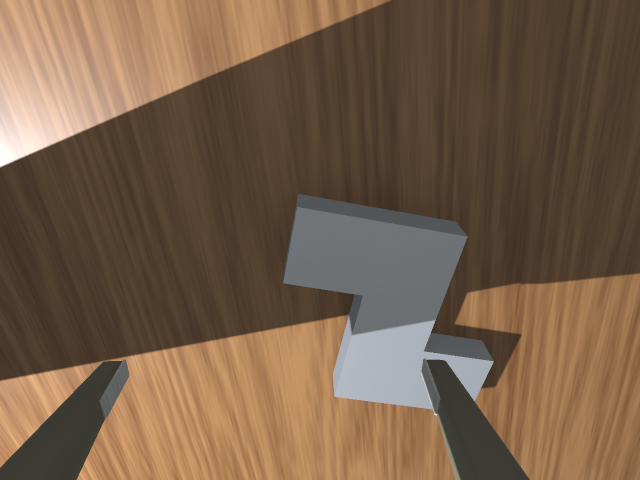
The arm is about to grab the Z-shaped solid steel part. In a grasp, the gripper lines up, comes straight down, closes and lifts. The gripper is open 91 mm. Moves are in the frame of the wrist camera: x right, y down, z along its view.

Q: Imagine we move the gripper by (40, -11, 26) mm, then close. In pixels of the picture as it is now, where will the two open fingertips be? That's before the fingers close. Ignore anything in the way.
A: (267, 315) and (511, 315)

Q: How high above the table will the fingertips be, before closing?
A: 9 mm

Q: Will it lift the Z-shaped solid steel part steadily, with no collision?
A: Yes.

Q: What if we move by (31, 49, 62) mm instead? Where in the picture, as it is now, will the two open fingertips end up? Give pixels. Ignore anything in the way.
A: (258, 434) and (456, 432)

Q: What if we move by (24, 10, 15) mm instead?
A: (218, 382) and (481, 381)

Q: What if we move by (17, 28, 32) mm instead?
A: (210, 414) and (444, 412)

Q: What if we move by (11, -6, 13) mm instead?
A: (177, 338) and (444, 337)
